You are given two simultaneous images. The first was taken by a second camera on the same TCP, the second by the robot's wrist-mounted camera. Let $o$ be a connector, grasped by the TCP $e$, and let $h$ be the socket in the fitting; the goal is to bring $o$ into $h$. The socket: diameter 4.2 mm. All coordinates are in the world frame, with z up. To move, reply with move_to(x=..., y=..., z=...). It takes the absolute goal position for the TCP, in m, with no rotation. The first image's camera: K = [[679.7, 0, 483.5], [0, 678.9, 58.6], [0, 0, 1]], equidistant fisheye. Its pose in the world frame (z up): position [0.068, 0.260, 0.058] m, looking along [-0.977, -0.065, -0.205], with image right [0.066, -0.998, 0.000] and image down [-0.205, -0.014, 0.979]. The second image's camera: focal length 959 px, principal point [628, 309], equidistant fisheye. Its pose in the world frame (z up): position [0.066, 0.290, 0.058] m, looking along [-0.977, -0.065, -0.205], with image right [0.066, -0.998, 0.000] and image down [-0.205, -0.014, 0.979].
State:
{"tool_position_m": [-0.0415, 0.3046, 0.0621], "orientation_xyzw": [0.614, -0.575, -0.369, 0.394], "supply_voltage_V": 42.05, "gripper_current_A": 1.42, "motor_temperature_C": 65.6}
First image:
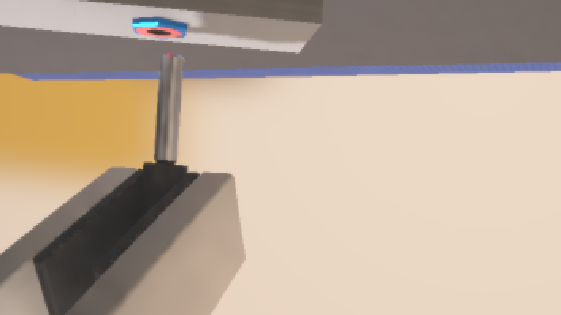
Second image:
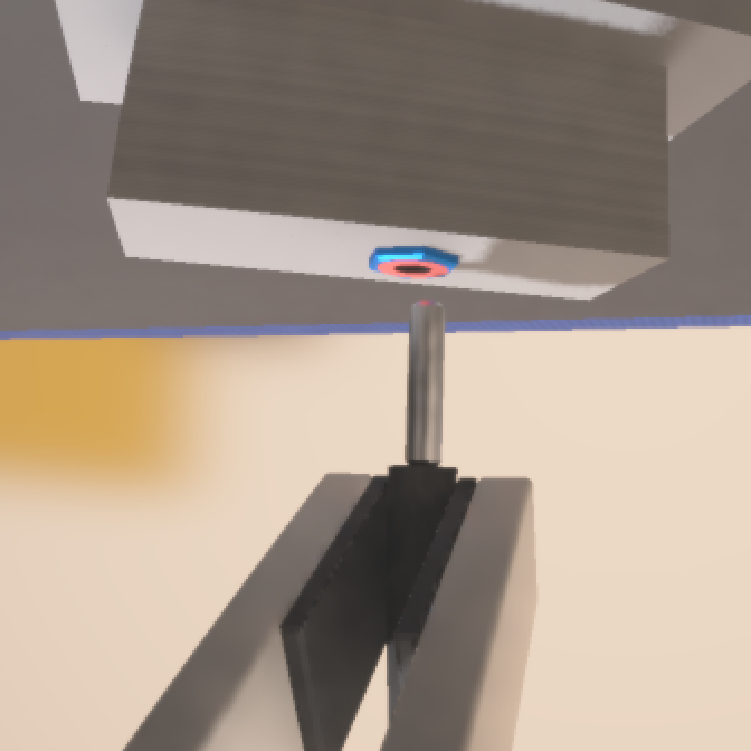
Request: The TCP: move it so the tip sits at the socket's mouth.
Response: move_to(x=-0.0379, y=0.3059, z=0.0591)
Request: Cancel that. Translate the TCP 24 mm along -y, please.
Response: move_to(x=-0.0415, y=0.2806, z=0.0621)
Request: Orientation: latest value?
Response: [0.614, -0.575, -0.369, 0.394]
